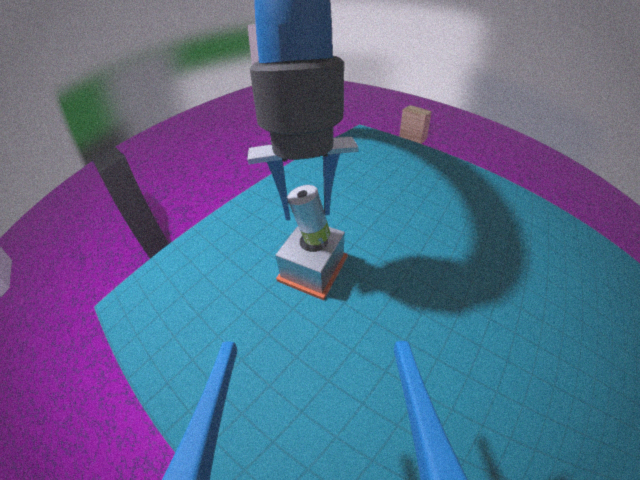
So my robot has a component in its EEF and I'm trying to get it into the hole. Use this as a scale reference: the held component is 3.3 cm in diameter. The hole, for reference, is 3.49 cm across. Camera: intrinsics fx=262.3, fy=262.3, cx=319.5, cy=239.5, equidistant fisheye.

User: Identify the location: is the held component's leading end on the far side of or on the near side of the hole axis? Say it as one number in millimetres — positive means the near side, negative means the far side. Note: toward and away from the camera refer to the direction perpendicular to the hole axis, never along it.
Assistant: -1.7

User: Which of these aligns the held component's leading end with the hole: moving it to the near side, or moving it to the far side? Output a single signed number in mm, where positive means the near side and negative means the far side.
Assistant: 1.7

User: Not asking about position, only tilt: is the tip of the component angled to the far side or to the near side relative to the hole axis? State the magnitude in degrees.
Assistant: Near side, 0.9 deg

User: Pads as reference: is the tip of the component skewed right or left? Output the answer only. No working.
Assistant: Right

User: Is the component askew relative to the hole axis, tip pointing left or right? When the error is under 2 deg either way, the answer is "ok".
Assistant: Right

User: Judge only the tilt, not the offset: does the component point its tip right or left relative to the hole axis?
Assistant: Right
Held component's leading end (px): [316, 234]
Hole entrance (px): [313, 241]
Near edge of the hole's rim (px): [314, 252]
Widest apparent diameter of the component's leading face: 28 px
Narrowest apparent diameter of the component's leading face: 19 px
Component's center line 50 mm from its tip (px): [305, 202]
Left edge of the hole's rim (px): [299, 242]
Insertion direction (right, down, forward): [0.03, 0.69, 0.72]
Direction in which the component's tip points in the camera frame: [0.24, 0.67, 0.70]
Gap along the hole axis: 8.6 mm
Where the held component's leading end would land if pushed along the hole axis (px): [317, 239]
